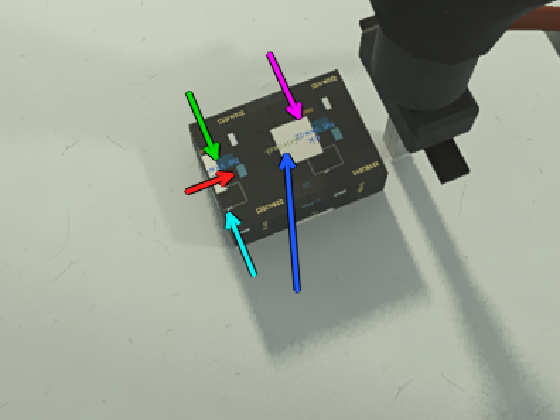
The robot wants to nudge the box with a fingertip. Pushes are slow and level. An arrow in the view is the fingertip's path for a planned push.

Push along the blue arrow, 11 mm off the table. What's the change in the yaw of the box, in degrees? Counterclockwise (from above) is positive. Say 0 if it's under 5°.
0
